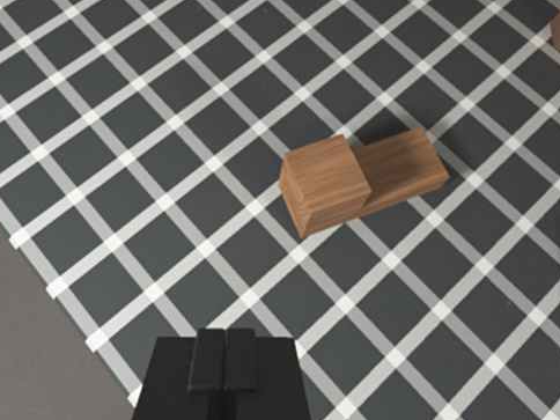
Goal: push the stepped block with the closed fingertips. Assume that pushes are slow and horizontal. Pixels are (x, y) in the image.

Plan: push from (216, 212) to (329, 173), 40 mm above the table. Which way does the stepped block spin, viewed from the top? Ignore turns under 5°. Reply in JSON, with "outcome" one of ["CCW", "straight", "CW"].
{"outcome": "straight"}

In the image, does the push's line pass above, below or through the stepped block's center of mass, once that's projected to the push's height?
Through it

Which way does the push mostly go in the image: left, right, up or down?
right
